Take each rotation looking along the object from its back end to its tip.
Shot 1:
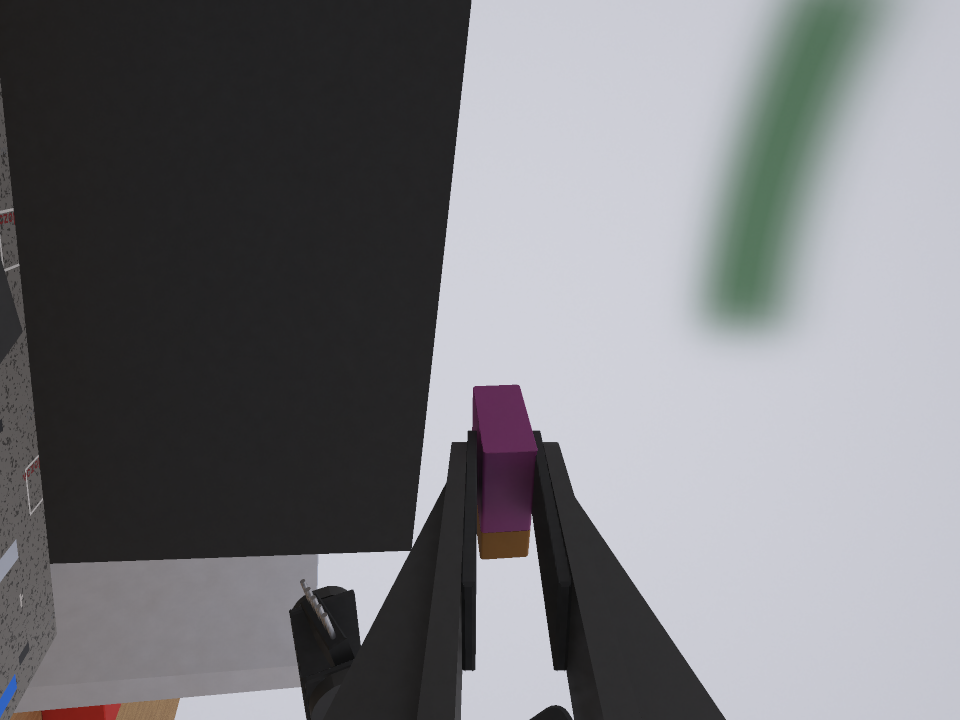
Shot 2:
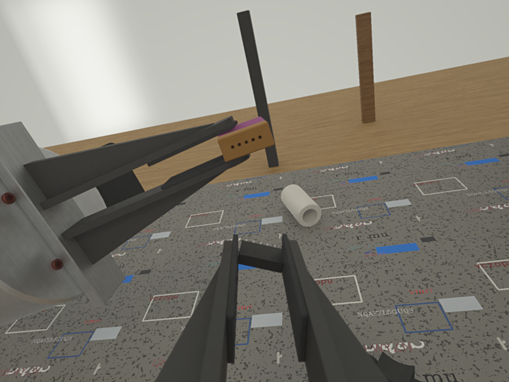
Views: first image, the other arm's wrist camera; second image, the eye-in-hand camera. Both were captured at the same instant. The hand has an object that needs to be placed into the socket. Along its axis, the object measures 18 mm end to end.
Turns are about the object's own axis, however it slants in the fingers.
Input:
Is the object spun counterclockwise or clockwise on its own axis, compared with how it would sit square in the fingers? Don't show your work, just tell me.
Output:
clockwise
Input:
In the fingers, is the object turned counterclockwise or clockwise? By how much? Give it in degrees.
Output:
clockwise, 12 degrees
